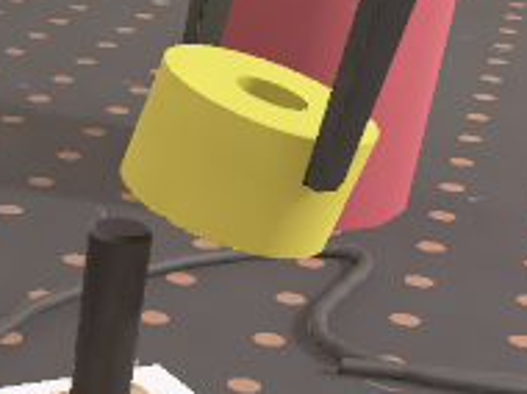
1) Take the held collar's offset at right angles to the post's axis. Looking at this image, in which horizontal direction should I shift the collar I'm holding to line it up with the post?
To the left.
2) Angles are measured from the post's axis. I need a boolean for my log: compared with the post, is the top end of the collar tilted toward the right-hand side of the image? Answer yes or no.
yes
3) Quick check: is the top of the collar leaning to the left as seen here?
No.
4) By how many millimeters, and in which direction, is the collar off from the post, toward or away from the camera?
3.3 mm toward the camera
